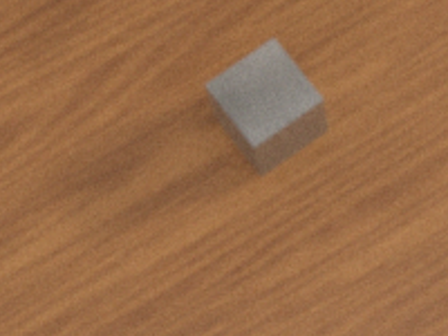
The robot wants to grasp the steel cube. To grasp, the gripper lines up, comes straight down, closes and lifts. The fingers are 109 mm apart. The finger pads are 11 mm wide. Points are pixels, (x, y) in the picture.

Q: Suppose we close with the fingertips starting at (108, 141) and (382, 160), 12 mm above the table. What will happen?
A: It slips out as the fingers close.
